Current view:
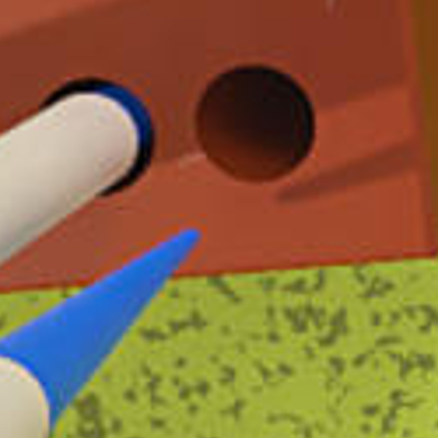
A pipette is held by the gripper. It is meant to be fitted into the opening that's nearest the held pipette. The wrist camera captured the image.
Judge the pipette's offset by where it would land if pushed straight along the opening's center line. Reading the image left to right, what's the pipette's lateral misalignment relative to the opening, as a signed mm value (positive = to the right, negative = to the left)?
-4.1 mm
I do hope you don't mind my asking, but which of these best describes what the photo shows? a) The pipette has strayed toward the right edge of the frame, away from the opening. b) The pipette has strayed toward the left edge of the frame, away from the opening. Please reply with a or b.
b
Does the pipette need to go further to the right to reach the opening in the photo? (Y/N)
Y
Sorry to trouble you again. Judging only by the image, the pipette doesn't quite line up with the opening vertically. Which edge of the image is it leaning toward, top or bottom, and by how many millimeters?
Bottom, 8.3 mm
